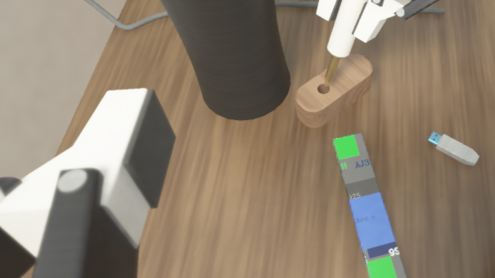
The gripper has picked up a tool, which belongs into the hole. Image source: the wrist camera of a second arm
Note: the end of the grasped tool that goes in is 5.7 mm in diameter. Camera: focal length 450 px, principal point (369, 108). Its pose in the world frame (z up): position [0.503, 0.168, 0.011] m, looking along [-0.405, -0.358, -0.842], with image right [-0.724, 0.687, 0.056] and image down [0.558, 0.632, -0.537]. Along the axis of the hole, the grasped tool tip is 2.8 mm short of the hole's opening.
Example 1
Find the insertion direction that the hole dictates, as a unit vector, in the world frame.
[0.00, 0.00, -1.00]
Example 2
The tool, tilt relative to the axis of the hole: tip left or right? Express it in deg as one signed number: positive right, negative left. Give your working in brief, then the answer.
Tip at (325, 87)
50 mm back along its center line: (347, 25)
If it were straight, that would be at (323, 36)
The difference has a component of 24.8 px right
At about 1.72 px/mm, that's 24.8 / 1.72 = 14.4 mm
Its top leans asin(14.4 / 50) = 17° that way, so its tip points left
Answer: -17
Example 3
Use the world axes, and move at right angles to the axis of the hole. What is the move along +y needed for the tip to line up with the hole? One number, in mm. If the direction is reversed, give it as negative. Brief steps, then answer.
Move right ≈ -1.3 mm, along [-0.79, 0.62, 0.00]
Move farther from the camera ≈ 0.8 mm, along [-0.62, -0.79, 0.00]
y: -1.3 × 0.62 + 0.8 × -0.79 = -1.4 mm
Answer: -1.4
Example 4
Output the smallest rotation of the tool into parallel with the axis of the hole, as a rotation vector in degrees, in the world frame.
[0, 22, 0]
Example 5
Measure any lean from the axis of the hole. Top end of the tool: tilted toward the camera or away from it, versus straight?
Away
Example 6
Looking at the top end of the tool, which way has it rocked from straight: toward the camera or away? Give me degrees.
Away from the camera, 14°
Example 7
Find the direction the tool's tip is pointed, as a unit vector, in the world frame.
[0.37, 0.01, -0.93]
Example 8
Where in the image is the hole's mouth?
(323, 88)
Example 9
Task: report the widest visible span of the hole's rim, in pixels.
13 px
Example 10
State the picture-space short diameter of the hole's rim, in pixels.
10 px
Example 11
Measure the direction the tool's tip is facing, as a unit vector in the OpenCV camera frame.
[-0.32, 0.71, 0.63]
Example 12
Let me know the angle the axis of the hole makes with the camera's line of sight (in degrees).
35°
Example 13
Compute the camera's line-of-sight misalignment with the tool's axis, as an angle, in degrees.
52°
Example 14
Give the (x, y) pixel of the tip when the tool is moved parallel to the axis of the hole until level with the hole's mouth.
(325, 89)
